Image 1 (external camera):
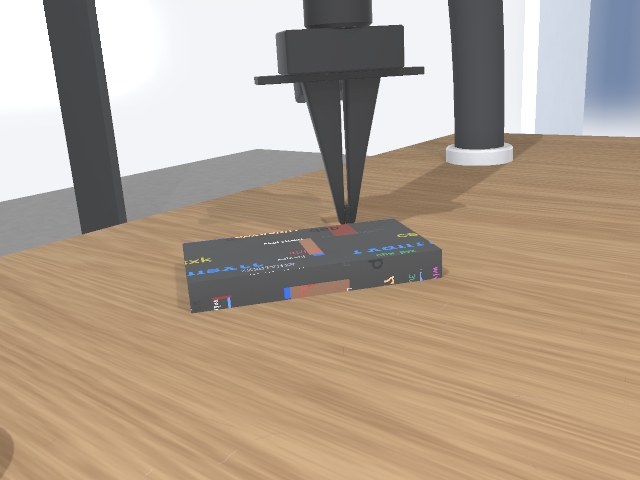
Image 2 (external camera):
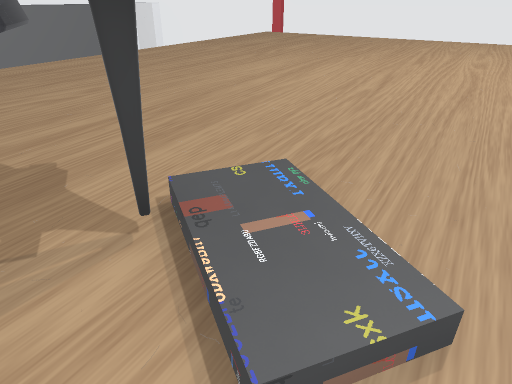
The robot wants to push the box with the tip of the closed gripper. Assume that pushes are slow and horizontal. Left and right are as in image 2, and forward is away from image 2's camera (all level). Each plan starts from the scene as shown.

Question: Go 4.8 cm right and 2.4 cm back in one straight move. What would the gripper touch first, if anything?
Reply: The box

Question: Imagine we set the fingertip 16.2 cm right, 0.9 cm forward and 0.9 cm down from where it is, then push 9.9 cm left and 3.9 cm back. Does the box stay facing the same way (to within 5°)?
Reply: Yes

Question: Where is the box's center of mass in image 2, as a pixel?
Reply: (275, 240)
